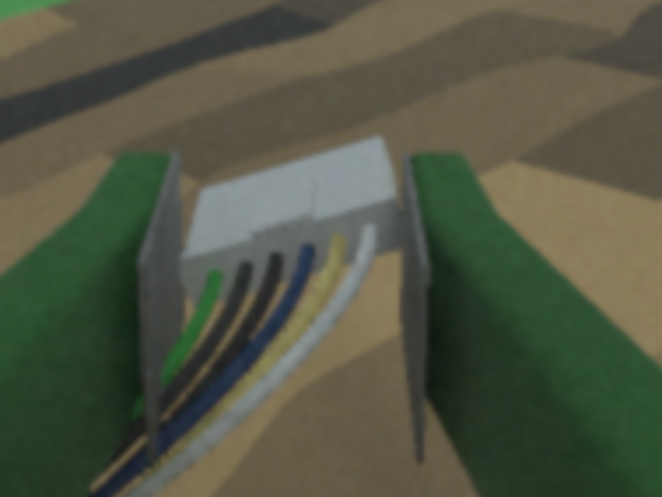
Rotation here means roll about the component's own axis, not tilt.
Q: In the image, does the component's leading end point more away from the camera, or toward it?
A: Away

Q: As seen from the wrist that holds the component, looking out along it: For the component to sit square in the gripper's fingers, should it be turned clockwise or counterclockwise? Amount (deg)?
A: Clockwise, 18 degrees
